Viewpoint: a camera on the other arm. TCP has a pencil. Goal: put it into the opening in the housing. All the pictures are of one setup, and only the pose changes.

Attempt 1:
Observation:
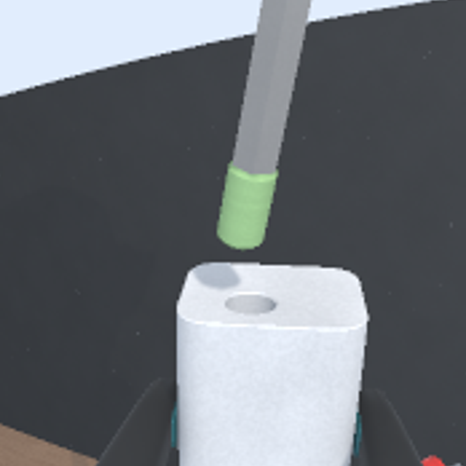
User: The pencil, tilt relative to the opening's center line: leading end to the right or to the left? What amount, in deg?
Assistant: 8° left

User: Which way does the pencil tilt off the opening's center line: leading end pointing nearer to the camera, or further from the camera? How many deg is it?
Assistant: 13° further

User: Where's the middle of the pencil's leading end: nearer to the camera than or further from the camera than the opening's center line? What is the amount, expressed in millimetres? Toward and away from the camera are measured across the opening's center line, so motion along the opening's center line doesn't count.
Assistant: 0.7 mm further
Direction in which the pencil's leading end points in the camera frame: [-0.16, 0.82, 0.54]

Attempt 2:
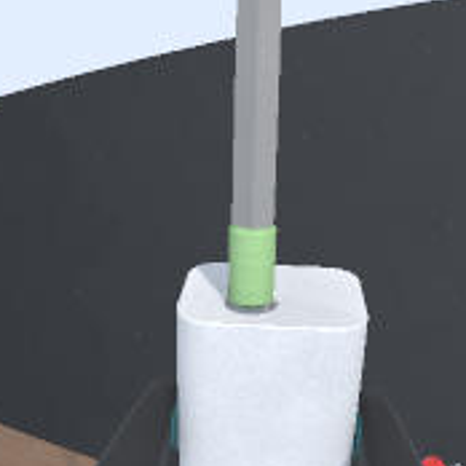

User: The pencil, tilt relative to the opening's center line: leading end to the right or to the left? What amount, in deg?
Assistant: 0°

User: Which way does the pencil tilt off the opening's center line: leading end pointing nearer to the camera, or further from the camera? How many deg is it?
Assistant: 0°

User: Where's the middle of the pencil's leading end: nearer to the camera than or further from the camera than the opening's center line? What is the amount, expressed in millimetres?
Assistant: 0.0 mm
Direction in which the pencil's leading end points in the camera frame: [-0.02, 0.94, 0.34]

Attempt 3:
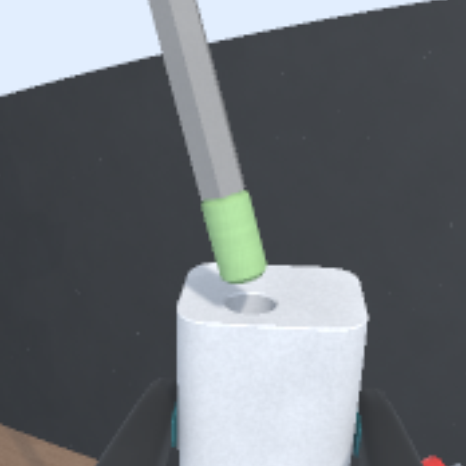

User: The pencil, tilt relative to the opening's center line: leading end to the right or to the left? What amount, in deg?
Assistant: 16° right

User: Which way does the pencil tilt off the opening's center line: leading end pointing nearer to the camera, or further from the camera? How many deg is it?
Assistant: 4° nearer

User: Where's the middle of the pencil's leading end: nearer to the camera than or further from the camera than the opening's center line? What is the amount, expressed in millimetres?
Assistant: 4.1 mm nearer
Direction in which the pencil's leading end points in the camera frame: [0.25, 0.94, 0.25]

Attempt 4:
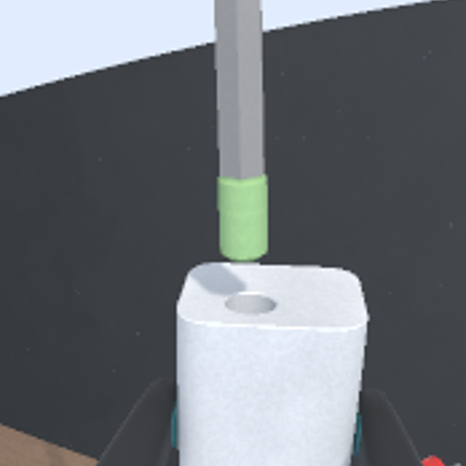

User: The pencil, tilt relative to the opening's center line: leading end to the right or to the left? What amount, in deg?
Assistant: 3° right

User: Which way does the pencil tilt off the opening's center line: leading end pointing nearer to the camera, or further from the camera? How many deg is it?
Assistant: 5° further

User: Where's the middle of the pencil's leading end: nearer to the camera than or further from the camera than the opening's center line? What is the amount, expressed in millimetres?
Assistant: 1.2 mm nearer
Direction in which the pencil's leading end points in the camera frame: [0.03, 0.91, 0.42]

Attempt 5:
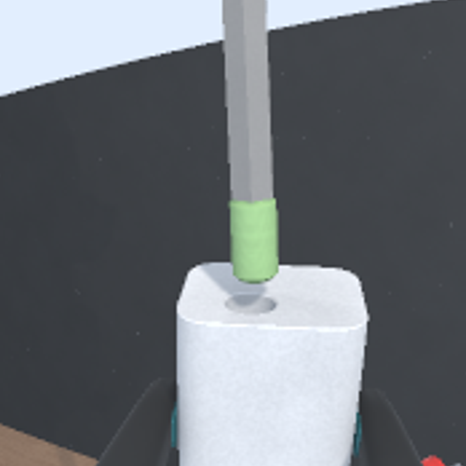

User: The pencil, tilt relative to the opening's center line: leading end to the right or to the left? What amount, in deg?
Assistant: 4° right

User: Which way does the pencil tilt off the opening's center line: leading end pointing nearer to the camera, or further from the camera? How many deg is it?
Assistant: 2° nearer

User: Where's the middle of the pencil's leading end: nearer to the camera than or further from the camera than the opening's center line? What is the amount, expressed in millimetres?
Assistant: 1.7 mm further
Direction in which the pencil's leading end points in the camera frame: [0.05, 0.95, 0.31]

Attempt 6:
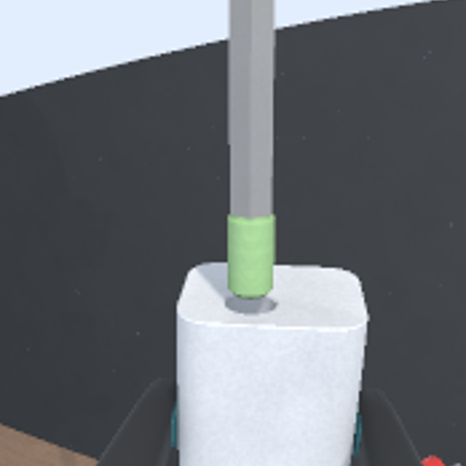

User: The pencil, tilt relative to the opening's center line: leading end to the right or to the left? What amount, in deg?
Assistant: 1° right

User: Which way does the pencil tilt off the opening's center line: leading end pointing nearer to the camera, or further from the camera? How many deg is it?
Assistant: 0°

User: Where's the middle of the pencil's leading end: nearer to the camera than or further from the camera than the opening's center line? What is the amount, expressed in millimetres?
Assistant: 0.0 mm
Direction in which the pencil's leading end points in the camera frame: [0.00, 0.94, 0.34]

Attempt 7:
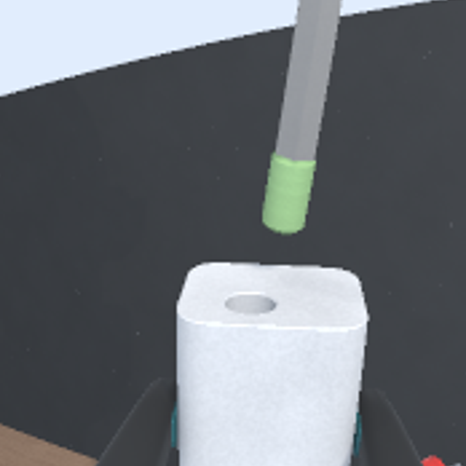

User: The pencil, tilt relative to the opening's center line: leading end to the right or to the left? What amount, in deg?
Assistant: 6° left

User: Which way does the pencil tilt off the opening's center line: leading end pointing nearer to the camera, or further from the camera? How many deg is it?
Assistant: 8° further

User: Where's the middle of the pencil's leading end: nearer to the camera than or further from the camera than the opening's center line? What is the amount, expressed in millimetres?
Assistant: 12.0 mm further
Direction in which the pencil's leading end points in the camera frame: [-0.12, 0.88, 0.46]

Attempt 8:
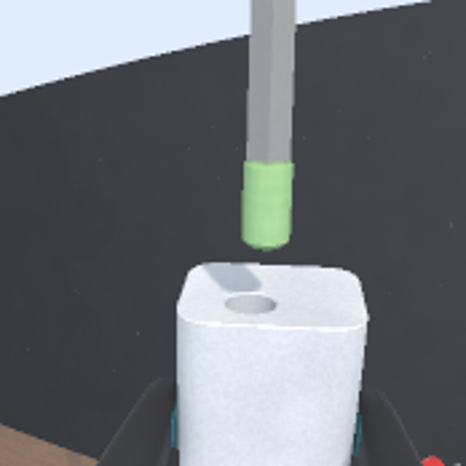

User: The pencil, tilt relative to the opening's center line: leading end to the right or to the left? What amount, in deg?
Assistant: 0°

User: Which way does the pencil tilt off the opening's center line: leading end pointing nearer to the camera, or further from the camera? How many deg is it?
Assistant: 0°

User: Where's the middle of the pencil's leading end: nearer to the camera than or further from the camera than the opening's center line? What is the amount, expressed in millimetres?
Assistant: 2.1 mm nearer
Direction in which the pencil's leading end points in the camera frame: [-0.02, 0.94, 0.34]
